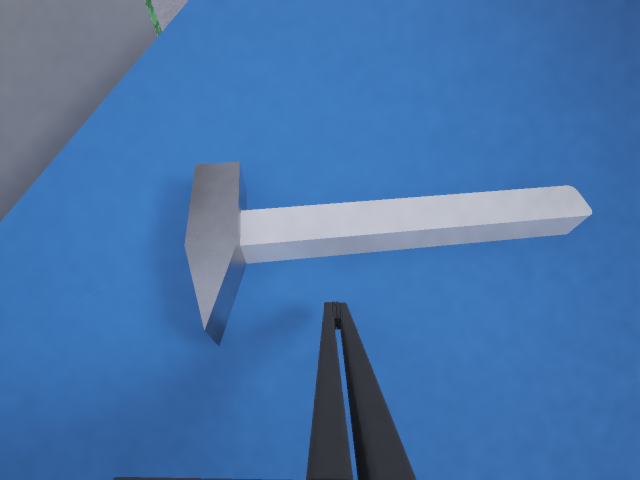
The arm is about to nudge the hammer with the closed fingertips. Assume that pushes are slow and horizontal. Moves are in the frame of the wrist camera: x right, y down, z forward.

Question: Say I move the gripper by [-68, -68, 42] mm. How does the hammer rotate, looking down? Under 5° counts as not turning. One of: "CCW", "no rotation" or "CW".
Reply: CCW

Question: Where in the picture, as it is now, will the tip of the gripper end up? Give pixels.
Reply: [235, 197]

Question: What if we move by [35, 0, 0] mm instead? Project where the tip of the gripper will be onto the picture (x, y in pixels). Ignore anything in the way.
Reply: [395, 306]
